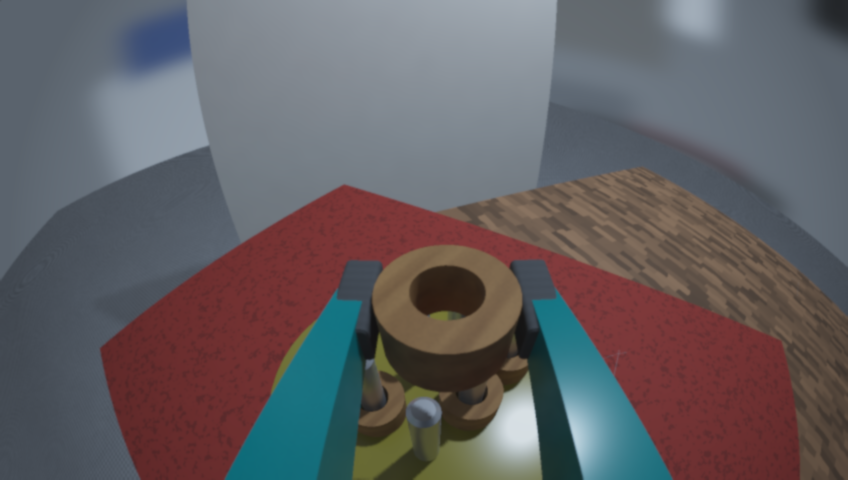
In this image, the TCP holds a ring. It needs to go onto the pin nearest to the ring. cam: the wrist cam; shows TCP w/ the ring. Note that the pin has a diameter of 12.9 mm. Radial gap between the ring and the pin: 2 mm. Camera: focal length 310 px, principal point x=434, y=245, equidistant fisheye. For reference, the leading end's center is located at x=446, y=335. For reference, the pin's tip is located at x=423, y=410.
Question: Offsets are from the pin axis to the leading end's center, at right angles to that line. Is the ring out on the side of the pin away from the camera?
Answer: Yes

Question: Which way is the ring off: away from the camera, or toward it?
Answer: away

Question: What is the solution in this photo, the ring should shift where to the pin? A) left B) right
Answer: A

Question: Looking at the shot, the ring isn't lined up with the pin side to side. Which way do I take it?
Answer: Left

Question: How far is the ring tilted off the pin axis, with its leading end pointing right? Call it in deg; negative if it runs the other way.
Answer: 1

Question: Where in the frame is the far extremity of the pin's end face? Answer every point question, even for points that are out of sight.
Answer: x=423, y=399

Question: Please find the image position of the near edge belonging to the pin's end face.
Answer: x=423, y=421

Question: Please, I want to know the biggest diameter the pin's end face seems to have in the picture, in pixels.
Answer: 25

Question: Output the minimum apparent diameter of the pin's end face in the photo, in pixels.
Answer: 22

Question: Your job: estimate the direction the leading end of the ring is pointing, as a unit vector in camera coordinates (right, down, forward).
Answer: [0.01, 0.80, 0.61]

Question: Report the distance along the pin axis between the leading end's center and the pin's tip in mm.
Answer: 41.7 mm

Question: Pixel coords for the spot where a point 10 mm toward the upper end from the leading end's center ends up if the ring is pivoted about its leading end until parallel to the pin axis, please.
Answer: x=447, y=310

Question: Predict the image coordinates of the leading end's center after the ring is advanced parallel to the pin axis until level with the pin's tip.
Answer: x=442, y=402
